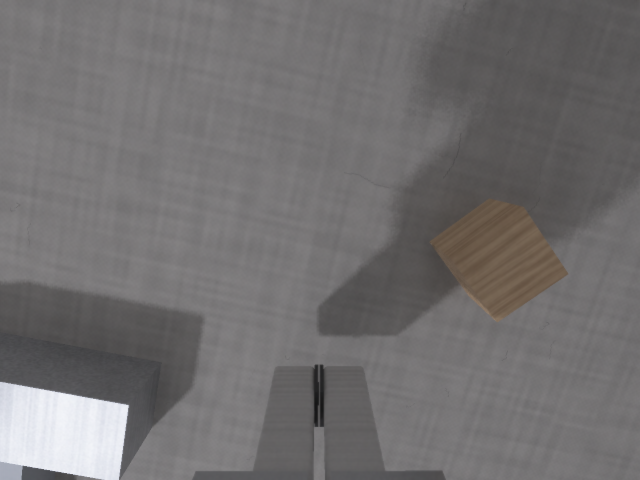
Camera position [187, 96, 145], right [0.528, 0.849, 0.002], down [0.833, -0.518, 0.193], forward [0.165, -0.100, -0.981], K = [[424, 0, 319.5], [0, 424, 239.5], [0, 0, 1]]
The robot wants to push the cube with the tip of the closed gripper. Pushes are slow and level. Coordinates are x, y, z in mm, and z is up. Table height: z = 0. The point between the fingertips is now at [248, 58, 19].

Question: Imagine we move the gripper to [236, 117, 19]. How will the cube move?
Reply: It slides, and turns clockwise by about 20° (seen from above).

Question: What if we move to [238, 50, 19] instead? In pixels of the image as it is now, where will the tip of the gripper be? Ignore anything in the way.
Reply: [280, 369]
